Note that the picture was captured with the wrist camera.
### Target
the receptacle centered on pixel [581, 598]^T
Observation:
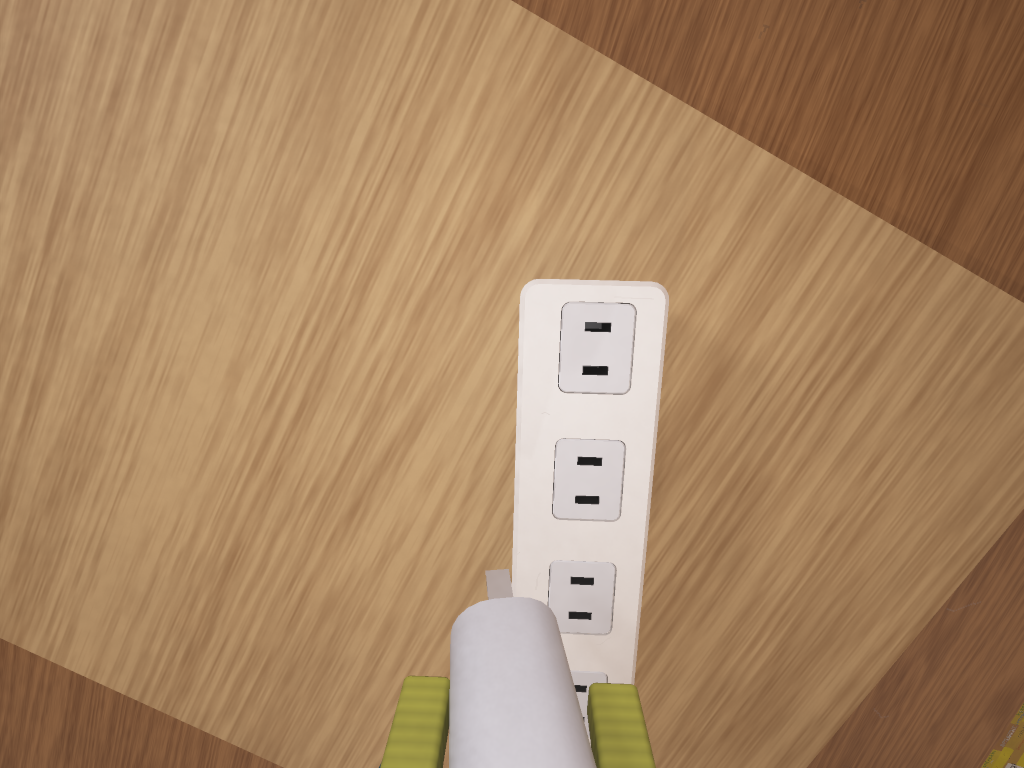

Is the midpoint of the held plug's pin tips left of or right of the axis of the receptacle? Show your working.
Tip at (496, 589), receptacle at (581, 598)
Gap along the axis ≈ 19.2 mm
Pushed straight in, it lands at (500, 551)
Its miss has a component of 77.5 px left
Scale that way ≈ 3.09 px/mm
Offset = 77.5 / 3.09 = 25.1 mm
=> left

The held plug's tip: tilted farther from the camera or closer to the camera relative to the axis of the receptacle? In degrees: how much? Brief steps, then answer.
Tip at (496, 589)
30 mm back along its center line: (509, 695)
If it were straight, that would be at (487, 681)
The difference has a component of 16.5 px farther from the camera
At about 4.03 px/mm, that's 16.5 / 4.03 = 4.1 mm
Its back end leans asin(4.1 / 30) = 8° that way, so its tip points closer to the camera
=> closer, 8 deg

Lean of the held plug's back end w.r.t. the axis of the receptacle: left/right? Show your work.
Tip at (496, 589)
30 mm back along its center line: (509, 695)
If it were straight, that would be at (487, 681)
The difference has a component of 20.9 px right
At about 4.7 px/mm, that's 20.9 / 4.7 = 4.4 mm
Its back end leans asin(4.4 / 30) = 8° that way, so its tip points left
=> right

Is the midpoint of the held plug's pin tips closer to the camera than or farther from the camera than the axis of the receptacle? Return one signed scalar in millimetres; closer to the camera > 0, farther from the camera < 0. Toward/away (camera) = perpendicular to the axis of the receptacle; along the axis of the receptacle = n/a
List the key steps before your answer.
Tip at (496, 589), receptacle at (581, 598)
Gap along the axis ≈ 19.2 mm
Pushed straight in, it lands at (500, 551)
Its miss has a component of 50.2 px closer to the camera
Scale that way ≈ 2.78 px/mm
Offset = 50.2 / 2.78 = 18.1 mm
=> +18.1
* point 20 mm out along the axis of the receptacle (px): (589, 645)
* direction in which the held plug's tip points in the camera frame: [-0.12, -0.31, 0.94]
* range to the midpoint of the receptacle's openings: 16.0 cm
